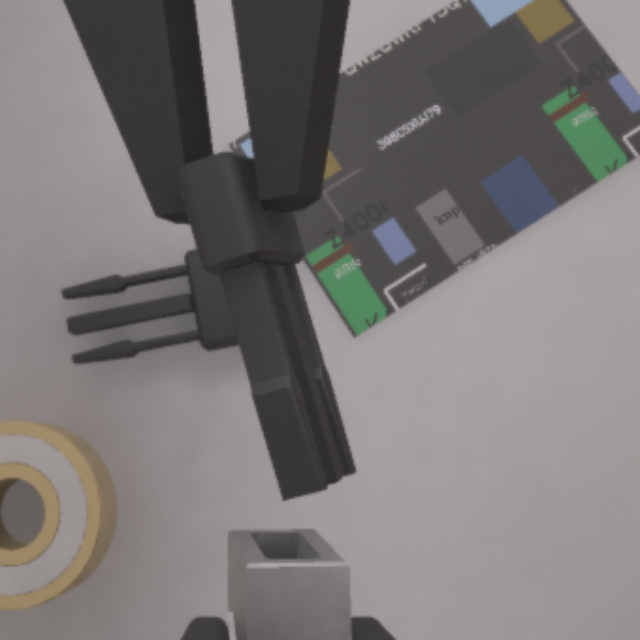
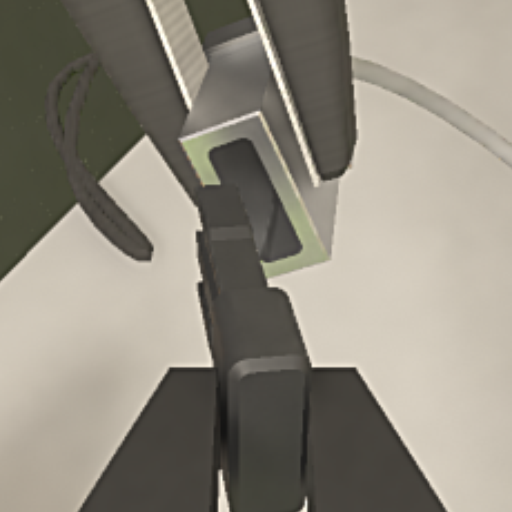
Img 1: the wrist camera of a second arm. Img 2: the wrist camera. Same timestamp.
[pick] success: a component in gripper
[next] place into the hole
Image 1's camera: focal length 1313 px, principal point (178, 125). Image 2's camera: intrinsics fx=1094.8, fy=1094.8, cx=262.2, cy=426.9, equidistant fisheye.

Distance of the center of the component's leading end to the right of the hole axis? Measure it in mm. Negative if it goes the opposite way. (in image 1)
5
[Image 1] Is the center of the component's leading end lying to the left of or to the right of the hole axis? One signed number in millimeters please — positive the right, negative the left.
5
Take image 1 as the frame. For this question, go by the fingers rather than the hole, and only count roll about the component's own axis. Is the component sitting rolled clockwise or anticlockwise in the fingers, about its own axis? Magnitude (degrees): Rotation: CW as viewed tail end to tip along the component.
0.8° clockwise
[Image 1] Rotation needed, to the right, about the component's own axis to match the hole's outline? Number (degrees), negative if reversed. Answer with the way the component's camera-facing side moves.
24.4
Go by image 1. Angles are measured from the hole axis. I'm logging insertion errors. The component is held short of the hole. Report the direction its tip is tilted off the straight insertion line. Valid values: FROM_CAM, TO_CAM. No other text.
TO_CAM
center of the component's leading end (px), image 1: (321, 486)
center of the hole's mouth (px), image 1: (284, 544)
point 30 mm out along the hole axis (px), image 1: (279, 310)
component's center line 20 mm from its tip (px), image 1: (278, 336)
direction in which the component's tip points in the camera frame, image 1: [0.27, 0.94, -0.22]
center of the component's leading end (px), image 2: (216, 239)
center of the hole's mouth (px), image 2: (256, 202)
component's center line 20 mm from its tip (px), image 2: (237, 320)
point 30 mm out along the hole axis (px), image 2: (227, 326)
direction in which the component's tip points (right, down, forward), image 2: [-0.16, -0.64, 0.75]
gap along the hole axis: 7 mm
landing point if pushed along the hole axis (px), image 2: (223, 212)
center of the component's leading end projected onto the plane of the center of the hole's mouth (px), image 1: (322, 544)
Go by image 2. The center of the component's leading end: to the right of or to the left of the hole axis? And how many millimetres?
4 mm left
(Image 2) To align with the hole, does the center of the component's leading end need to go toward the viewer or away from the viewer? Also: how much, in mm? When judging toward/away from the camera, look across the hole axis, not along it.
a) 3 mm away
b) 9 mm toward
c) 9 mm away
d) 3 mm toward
d
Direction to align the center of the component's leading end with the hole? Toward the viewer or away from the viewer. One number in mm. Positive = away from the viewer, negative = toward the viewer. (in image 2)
-3
